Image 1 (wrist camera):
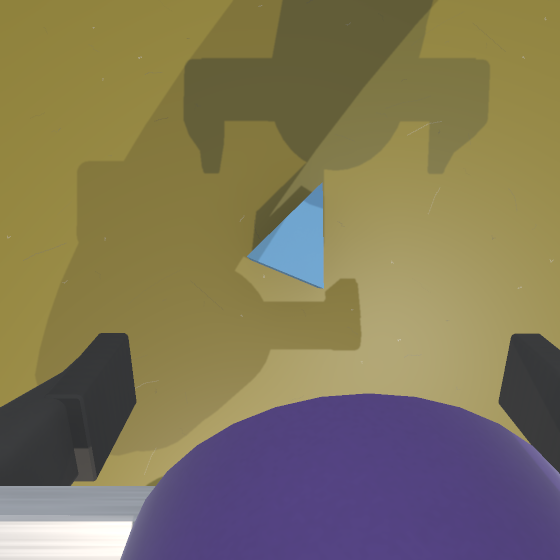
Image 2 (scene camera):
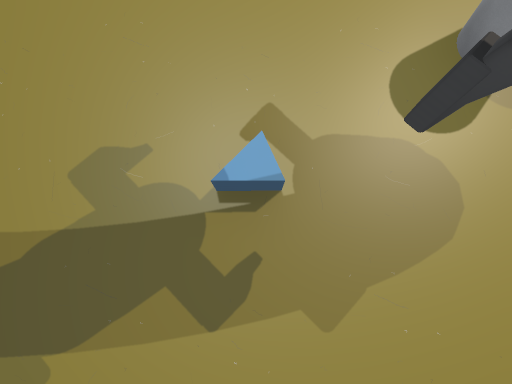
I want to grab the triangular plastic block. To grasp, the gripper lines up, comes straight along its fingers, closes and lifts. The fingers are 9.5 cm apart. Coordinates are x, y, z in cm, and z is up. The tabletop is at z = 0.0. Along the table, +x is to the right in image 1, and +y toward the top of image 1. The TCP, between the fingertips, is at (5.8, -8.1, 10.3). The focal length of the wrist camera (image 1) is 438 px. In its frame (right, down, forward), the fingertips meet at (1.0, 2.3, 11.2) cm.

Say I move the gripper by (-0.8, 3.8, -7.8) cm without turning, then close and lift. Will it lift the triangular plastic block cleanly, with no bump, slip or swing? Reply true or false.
true
